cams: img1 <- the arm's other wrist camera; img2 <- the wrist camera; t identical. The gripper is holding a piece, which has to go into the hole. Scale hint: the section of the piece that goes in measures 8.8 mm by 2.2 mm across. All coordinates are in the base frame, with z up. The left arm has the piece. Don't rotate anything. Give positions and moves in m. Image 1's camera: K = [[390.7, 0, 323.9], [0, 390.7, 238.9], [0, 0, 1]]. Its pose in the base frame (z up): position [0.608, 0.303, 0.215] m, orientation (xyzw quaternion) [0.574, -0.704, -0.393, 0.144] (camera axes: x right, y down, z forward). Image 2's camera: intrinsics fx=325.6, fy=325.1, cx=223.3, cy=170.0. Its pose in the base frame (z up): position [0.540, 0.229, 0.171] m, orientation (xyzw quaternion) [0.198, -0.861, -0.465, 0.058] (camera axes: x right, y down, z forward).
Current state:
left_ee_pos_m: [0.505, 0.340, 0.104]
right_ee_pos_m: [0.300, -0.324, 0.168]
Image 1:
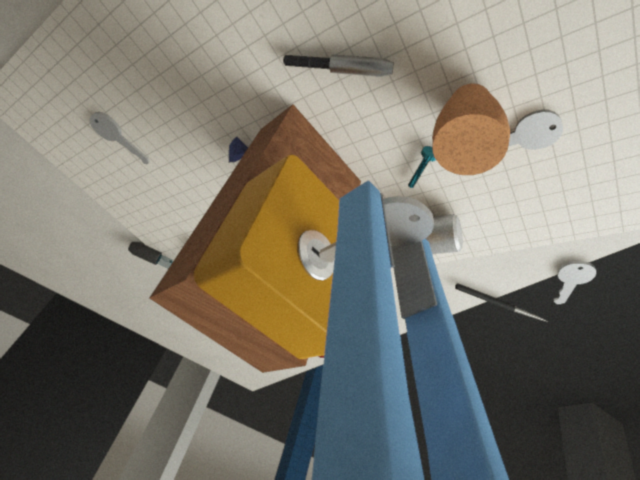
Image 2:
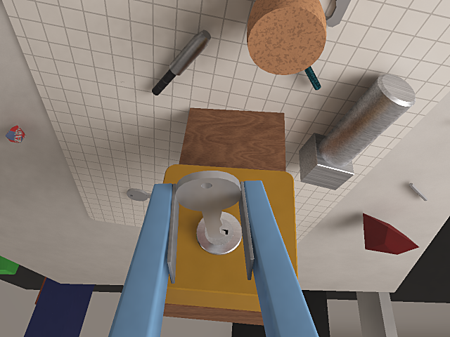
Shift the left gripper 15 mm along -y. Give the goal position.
[0.505, 0.325, 0.104]
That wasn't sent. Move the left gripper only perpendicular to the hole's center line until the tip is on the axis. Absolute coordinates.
[0.505, 0.340, 0.099]
